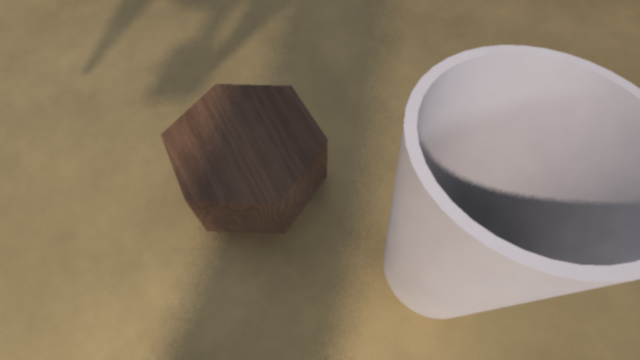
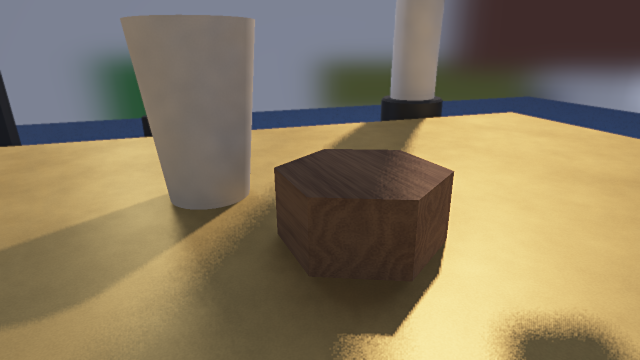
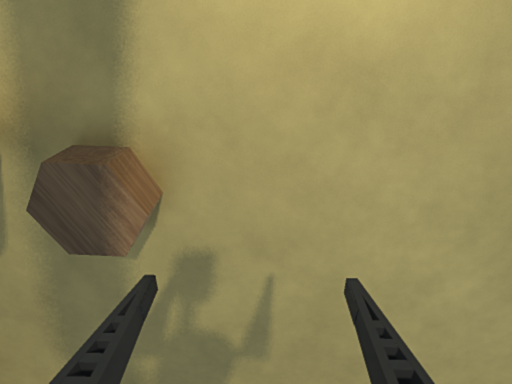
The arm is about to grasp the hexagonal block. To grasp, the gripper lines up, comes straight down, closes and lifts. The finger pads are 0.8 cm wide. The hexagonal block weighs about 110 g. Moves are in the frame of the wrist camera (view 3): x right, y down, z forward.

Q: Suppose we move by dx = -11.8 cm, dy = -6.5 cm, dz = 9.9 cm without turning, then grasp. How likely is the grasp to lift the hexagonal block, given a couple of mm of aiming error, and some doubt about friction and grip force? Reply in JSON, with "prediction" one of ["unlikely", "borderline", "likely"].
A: {"prediction": "borderline"}

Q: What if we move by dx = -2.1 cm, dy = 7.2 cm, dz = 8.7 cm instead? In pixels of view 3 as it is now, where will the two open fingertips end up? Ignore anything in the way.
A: (166, 346) and (278, 349)

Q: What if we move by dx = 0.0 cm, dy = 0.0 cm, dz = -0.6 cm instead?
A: (152, 286) and (349, 289)

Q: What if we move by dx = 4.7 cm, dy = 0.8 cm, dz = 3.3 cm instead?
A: (265, 279) and (415, 281)

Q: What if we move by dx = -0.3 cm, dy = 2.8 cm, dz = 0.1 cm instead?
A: (150, 346) and (336, 350)

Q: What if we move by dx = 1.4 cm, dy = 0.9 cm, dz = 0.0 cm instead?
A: (189, 302) and (377, 306)

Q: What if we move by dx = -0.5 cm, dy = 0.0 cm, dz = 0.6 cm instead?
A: (150, 278) and (330, 281)

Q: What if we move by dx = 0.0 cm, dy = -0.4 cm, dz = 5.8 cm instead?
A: (187, 248) and (317, 250)

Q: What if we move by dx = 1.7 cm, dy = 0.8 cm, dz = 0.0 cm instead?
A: (197, 299) and (385, 303)
